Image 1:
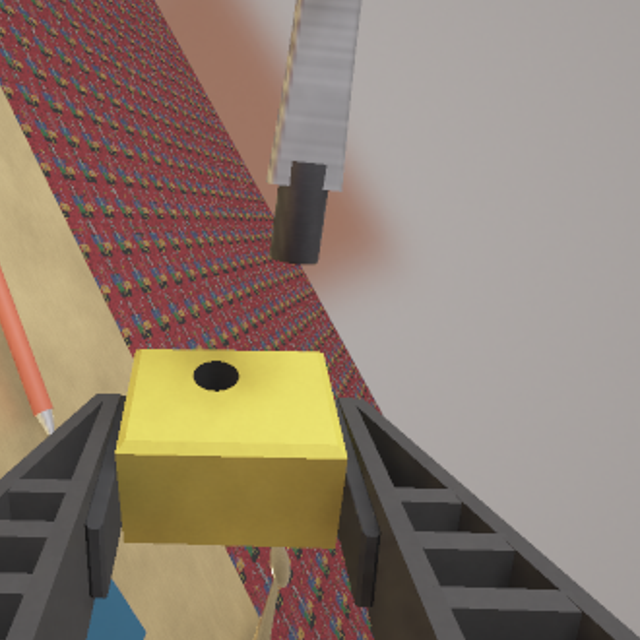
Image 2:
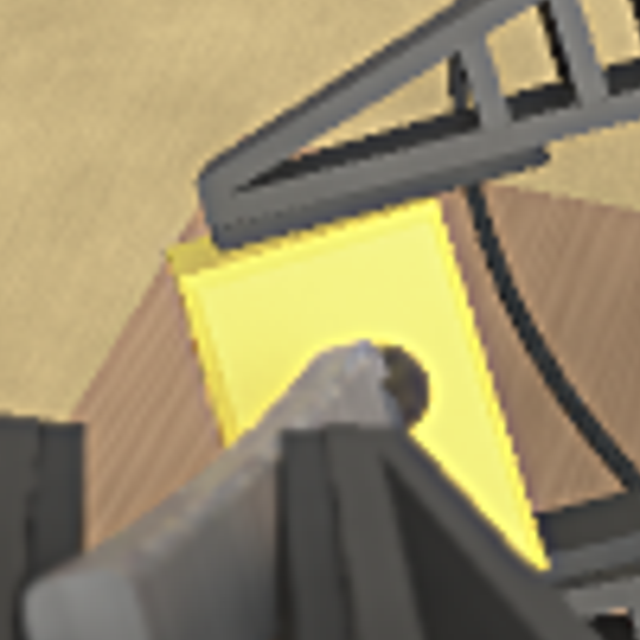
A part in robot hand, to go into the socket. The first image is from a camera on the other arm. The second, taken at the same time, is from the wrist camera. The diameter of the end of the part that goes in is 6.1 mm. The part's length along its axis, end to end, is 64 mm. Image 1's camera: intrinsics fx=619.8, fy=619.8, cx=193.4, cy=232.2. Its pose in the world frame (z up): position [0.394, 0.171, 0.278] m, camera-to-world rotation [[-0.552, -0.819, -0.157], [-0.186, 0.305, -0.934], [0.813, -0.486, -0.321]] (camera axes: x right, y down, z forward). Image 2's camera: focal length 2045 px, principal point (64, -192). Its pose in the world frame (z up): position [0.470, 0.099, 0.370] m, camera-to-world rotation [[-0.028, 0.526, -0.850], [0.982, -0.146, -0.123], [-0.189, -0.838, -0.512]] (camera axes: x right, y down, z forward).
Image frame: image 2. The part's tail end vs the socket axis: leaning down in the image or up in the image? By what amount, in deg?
1° up
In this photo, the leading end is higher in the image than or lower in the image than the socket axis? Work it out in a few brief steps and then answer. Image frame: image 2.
Leading end at (387, 388), socket at (330, 464)
Gap along the axis ≈ 21.7 mm
Pushed straight in, it lands at (337, 330)
Its miss has a component of 133.8 px up in the image
Scale that way ≈ 13.05 px/mm
Offset = 133.8 / 13.05 = 10.3 mm
Answer: higher
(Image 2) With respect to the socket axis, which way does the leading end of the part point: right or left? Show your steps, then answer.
Leading end at (387, 388)
50 mm back along its center line: (195, 594)
If it were straight, that would be at (594, 628)
The difference has a component of 385.7 px left
At about 22.64 px/mm, that's 385.7 / 22.64 = 17.0 mm
Its tail end leans asin(17.0 / 50) = 20° that way, so its leading end points right
Answer: right
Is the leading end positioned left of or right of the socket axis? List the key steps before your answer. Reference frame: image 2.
Leading end at (387, 388), socket at (330, 464)
Gap along the axis ≈ 21.7 mm
Pushed straight in, it lands at (337, 330)
Its miss has a component of 8.9 px right
Scale that way ≈ 12.77 px/mm
Offset = 8.9 / 12.77 = 0.7 mm
Answer: right
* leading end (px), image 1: (293, 259)
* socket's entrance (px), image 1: (216, 375)
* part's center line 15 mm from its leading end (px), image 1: (309, 139)
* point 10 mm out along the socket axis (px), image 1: (216, 319)
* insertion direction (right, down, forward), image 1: [0.01, 0.89, 0.45]
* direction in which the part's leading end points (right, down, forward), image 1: [-0.11, 0.98, 0.14]
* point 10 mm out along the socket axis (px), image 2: (350, 498)
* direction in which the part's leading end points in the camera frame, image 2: [0.32, 0.08, 0.94]
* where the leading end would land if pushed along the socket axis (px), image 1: (284, 393)
